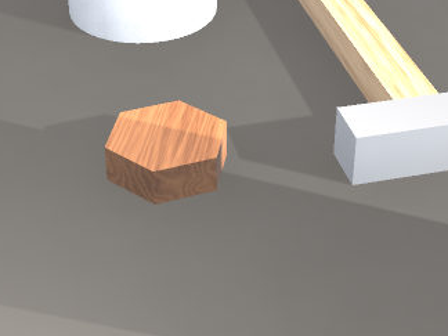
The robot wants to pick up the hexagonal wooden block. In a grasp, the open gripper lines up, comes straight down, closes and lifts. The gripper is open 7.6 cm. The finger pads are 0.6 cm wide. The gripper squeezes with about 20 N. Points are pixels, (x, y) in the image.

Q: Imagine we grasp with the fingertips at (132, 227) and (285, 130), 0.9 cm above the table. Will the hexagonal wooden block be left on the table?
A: Yes.
